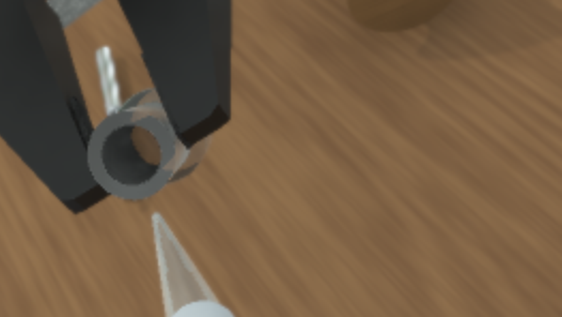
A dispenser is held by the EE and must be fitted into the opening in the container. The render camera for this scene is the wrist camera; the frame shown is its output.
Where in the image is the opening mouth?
[131, 155]

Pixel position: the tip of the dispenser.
[156, 217]

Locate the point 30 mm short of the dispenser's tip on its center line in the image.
[188, 299]

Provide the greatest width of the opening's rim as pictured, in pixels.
61 px

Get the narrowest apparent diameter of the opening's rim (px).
59 px

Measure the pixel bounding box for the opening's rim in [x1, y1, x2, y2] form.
[101, 125, 161, 185]

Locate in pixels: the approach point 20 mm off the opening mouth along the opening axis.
[114, 166]

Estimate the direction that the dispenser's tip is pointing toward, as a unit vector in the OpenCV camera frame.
[-0.19, -0.39, 0.90]

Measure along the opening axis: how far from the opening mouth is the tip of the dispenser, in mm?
Hard to tell when looking along the axis: probably 19 to 36 mm. A look from the side would settle it.

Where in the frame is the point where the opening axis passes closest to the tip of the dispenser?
[106, 171]

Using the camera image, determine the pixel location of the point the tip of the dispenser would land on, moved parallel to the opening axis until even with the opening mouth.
[173, 193]

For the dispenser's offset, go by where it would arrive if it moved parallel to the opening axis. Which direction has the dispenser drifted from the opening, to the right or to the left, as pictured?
It has drifted to the right.

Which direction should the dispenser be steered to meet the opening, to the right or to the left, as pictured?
It should be steered to the left.

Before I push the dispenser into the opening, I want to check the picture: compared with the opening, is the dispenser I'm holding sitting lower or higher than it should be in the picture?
lower

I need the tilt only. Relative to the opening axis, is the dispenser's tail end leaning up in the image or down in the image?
Down

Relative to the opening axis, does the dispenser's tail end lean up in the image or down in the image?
Down
